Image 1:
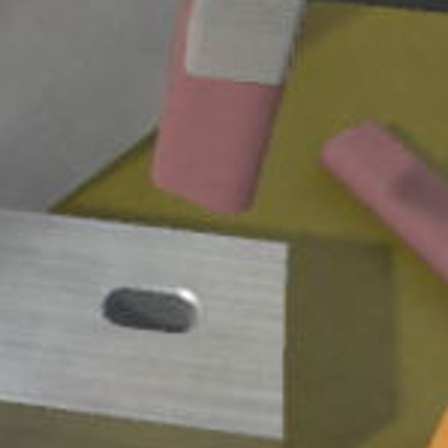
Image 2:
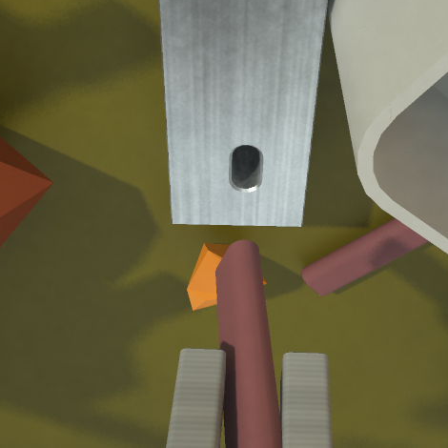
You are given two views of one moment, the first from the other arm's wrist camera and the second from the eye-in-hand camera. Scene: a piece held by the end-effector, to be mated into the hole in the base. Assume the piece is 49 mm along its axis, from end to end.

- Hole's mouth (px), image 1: [150, 307]
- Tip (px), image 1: [201, 188]
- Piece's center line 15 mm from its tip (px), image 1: [223, 95]
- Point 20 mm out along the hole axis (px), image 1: [170, 216]
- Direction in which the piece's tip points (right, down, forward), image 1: [-0.02, 0.64, 0.77]
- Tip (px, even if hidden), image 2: [236, 259]
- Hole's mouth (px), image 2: [246, 169]
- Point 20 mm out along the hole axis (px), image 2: [245, 225]
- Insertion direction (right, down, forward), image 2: [-0.06, -0.65, 0.76]
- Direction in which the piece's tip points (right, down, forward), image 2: [-0.14, -0.66, 0.74]
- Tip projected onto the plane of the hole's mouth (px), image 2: [238, 178]
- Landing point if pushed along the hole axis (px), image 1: [169, 319]
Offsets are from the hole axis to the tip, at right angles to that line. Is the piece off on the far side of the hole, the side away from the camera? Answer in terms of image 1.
No
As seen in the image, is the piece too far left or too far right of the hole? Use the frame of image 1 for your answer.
Too far right
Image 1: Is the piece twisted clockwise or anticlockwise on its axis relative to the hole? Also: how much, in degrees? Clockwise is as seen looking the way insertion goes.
Clockwise, 22 degrees
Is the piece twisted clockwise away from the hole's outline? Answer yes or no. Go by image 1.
Yes
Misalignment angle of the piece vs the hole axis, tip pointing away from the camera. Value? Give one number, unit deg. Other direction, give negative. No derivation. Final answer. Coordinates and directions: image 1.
-5
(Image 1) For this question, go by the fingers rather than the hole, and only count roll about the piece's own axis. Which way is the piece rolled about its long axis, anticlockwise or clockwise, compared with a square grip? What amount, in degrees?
Clockwise, 22 degrees
